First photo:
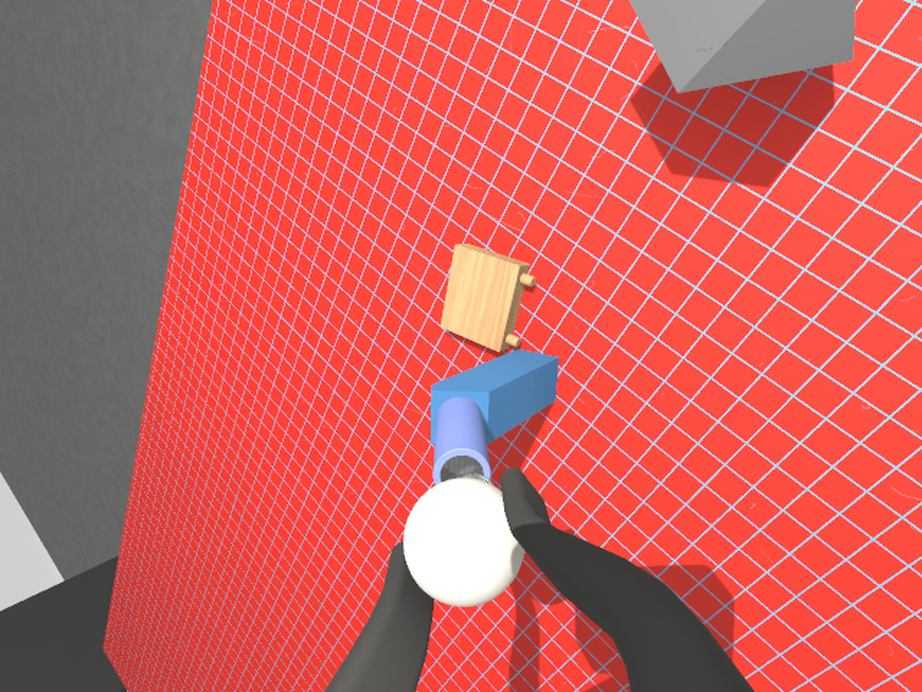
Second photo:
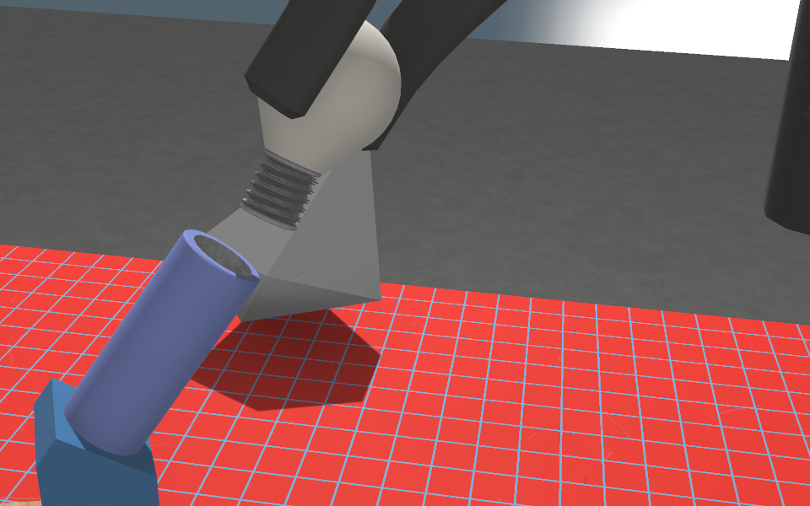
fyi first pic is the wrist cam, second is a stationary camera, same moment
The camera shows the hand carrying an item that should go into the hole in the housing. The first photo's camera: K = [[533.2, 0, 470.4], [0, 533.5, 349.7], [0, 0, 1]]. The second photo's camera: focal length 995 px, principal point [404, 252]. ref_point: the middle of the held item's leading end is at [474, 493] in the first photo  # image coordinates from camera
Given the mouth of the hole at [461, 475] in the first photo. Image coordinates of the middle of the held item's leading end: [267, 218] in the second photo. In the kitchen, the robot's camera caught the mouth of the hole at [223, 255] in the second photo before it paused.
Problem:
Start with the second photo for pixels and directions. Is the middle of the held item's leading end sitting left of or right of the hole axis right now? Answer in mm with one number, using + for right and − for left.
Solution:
3.3

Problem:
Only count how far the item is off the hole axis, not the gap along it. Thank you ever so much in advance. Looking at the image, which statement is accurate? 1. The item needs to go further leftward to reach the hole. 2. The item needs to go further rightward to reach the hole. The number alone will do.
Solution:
1

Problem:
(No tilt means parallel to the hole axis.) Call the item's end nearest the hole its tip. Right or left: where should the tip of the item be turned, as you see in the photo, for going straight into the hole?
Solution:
left

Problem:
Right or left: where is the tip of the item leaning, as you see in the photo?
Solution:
right

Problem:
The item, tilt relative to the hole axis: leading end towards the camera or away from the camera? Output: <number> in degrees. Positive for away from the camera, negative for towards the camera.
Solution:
-6

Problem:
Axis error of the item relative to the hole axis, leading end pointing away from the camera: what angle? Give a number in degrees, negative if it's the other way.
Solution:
-6
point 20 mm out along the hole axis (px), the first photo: [463, 507]
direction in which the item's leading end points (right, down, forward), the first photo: [0.09, -0.11, 0.99]
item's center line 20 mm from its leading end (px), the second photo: [305, 135]
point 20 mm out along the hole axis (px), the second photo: [274, 182]
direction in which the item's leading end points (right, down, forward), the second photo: [-0.42, 0.90, 0.09]
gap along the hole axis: 12.1 mm
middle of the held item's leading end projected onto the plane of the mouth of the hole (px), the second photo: [237, 262]
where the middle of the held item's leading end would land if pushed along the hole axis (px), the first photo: [472, 474]

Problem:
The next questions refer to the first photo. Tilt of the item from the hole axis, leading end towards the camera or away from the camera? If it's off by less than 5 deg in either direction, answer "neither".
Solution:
away

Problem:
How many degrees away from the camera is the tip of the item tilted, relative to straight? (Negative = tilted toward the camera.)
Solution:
10°
